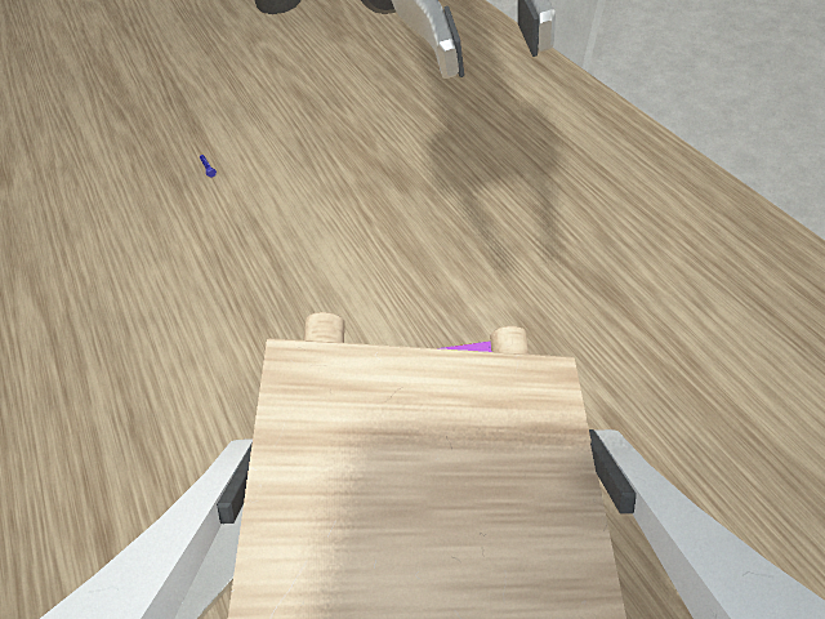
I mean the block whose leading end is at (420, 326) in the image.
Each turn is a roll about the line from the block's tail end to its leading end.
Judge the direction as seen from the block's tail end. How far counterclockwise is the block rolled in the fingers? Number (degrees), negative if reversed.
-13

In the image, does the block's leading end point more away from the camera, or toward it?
away
